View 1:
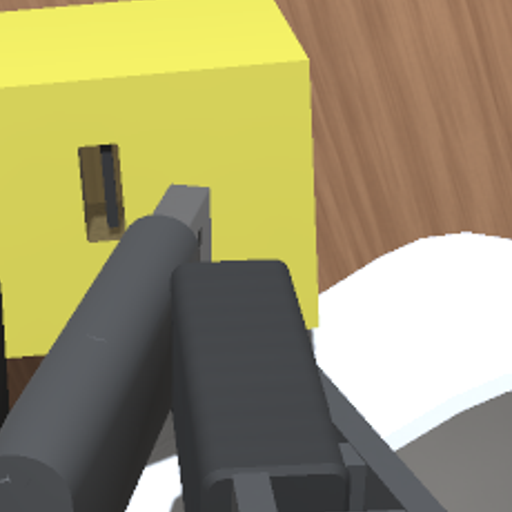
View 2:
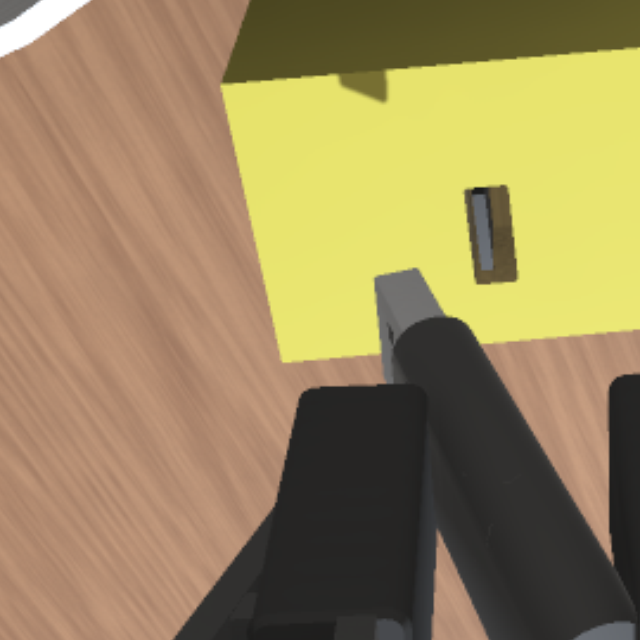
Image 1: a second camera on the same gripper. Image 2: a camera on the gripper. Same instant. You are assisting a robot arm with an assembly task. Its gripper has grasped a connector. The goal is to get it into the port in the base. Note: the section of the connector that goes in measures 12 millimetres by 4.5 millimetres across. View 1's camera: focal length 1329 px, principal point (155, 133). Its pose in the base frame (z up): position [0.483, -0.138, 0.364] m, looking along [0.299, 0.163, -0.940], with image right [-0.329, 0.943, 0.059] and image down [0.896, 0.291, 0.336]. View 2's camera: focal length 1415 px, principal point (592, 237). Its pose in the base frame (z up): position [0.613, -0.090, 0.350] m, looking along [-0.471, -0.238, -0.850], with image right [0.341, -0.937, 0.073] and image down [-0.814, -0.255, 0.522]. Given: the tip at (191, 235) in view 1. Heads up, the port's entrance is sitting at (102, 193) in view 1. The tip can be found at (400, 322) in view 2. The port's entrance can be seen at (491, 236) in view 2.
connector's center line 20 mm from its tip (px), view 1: (142, 326)
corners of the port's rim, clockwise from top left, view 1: (77, 147), (118, 143), (127, 239), (87, 243)
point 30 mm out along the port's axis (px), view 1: (109, 311)
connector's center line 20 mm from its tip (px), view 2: (461, 438)
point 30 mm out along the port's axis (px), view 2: (495, 410)
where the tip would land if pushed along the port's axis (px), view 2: (405, 244)
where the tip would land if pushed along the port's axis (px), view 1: (180, 185)
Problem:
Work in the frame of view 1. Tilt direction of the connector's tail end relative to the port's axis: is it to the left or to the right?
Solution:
left
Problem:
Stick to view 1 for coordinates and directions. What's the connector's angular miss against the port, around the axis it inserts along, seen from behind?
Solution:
4 degrees clockwise
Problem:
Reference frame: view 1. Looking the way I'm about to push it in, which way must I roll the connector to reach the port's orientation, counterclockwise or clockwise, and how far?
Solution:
Counterclockwise, 4°.
